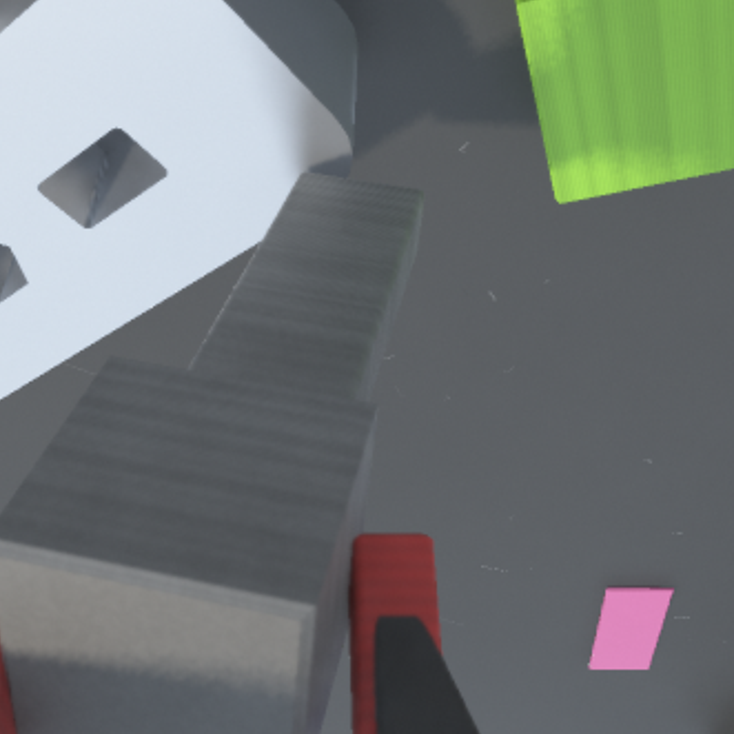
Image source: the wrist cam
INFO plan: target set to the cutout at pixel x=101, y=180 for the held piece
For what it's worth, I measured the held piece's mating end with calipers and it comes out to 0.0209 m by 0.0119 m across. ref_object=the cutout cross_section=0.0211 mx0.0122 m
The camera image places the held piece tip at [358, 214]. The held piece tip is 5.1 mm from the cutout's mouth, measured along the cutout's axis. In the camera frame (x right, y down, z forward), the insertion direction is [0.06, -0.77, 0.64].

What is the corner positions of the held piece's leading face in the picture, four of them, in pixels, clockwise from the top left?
[298, 171], [425, 190], [416, 256], [295, 236]

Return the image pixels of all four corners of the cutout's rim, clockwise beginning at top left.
[33, 187], [117, 125], [171, 173], [87, 230]

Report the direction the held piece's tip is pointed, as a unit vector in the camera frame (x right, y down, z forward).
[0.22, -0.56, 0.80]

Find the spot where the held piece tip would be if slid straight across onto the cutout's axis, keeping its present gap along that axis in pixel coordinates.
[96, 200]

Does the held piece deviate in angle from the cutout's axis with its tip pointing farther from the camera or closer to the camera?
Farther

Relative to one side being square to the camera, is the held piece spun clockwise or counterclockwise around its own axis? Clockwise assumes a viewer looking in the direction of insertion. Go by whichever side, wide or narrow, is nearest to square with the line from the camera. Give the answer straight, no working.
Counterclockwise

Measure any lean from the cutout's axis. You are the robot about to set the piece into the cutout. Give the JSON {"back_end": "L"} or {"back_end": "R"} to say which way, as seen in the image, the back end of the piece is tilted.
{"back_end": "L"}

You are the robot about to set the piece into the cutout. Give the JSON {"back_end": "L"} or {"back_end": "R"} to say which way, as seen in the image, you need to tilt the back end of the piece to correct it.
{"back_end": "R"}

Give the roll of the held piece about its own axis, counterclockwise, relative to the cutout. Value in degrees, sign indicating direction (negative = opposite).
-41

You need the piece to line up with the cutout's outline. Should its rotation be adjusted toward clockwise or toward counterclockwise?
It should be adjusted toward counterclockwise.
